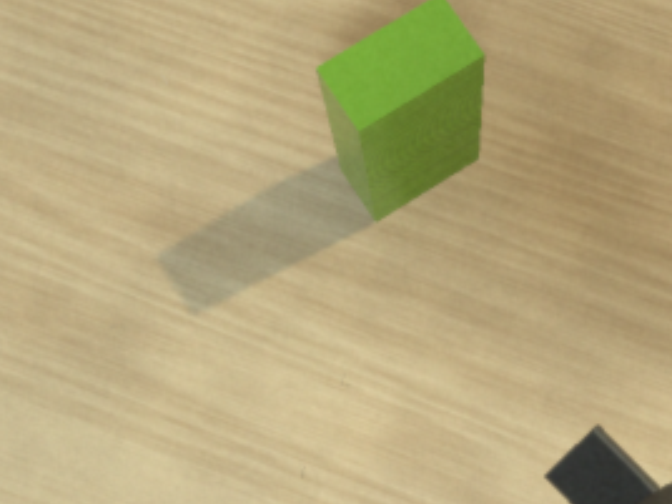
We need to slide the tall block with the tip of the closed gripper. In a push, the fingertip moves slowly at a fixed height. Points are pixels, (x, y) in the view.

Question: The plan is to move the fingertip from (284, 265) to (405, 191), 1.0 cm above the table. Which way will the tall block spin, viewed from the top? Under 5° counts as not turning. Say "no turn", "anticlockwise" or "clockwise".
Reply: anticlockwise
